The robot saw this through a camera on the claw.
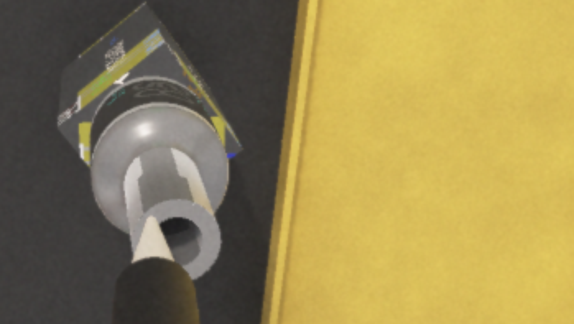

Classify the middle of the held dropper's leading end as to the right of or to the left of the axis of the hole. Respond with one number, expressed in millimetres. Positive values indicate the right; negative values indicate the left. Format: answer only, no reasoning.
-3.4
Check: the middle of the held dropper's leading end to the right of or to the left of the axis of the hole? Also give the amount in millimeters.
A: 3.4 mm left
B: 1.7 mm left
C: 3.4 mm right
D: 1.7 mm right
A
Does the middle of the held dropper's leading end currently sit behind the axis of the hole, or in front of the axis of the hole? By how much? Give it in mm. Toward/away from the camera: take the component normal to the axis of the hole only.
7.7 mm in front
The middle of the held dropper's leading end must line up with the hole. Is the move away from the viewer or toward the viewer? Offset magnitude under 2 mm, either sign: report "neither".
away
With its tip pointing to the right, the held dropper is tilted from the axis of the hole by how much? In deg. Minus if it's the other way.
2
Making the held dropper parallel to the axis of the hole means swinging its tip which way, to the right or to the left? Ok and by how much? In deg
2 deg left
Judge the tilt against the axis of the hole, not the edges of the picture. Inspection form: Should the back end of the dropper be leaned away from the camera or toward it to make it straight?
The back end should be leaned 3° away from the camera.
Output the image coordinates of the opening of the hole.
(176, 242)
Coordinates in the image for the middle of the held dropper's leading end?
(151, 221)
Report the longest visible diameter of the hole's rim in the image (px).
53
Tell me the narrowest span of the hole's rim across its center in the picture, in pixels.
49
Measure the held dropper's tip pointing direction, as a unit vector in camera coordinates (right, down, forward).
[0.00, -0.42, 0.91]
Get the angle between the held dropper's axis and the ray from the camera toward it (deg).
17
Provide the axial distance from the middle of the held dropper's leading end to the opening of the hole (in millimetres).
7.9
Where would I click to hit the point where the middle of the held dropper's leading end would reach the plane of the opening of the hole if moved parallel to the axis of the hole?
(148, 206)
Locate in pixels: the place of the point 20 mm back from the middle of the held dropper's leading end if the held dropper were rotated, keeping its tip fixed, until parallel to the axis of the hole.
(160, 266)
